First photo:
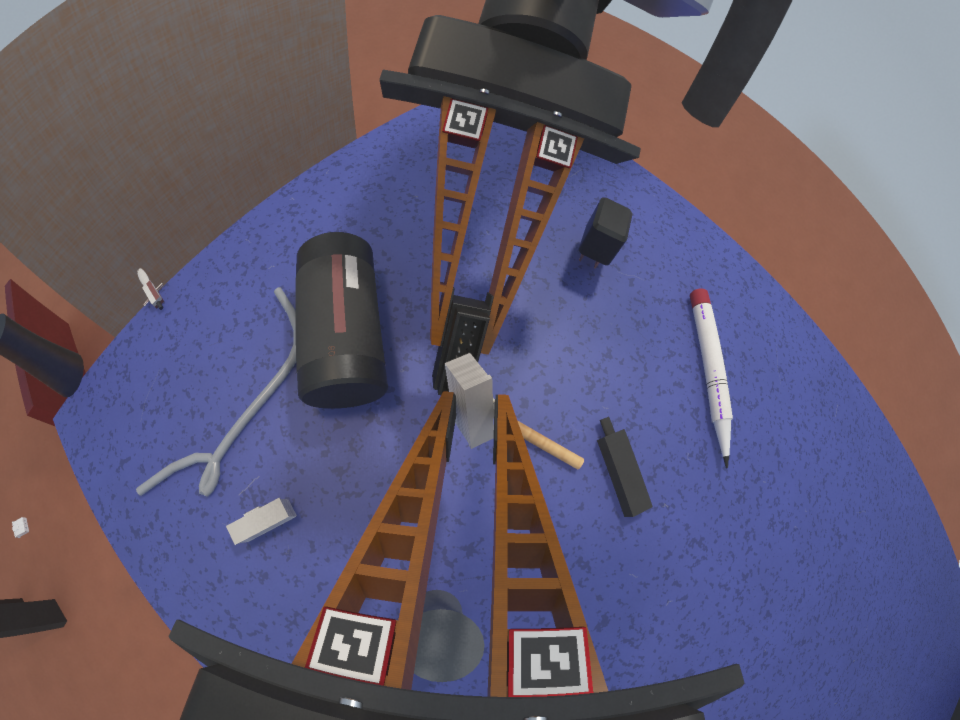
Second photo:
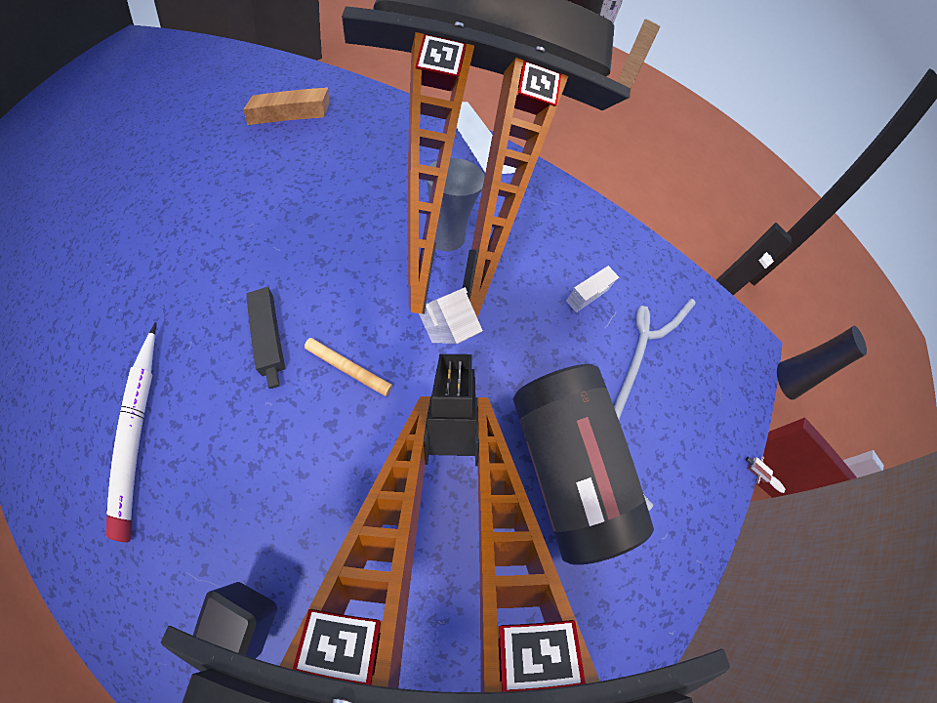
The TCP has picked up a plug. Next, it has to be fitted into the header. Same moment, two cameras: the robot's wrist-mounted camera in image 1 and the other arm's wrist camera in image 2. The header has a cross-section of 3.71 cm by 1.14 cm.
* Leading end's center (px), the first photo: [460, 389]
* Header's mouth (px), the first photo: [463, 358]
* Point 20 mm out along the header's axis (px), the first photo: [468, 378]
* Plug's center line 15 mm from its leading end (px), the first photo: [478, 413]
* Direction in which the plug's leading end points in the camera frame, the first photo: [-0.48, -0.57, 0.66]
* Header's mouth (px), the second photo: [453, 373]
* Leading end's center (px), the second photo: [454, 337]
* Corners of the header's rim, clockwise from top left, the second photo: [442, 354], [468, 355], [468, 396], [435, 395]
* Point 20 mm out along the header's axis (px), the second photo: [454, 324]
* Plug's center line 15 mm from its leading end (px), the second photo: [439, 303]
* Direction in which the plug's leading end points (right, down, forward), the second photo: [0.40, 0.90, 0.14]
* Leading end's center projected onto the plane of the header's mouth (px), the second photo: [454, 363]
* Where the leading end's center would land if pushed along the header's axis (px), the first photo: [458, 377]

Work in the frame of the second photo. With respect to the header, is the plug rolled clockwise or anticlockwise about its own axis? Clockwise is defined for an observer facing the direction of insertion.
Anticlockwise

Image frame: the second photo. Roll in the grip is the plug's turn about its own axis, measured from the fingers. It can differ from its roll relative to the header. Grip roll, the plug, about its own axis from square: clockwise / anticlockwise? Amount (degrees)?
Anticlockwise, 4 degrees

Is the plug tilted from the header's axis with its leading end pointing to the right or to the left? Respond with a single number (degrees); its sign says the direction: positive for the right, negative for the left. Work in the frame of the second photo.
+24

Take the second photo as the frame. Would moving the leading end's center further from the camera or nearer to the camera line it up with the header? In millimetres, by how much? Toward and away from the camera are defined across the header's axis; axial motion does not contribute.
Nearer, 9 mm

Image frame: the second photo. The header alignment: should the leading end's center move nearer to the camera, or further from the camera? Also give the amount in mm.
Nearer, 9 mm

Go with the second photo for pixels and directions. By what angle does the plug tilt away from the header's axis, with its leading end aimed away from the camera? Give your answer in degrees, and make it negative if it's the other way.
-13

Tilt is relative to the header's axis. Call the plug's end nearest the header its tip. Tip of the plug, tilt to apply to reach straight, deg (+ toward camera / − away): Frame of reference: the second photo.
-13°
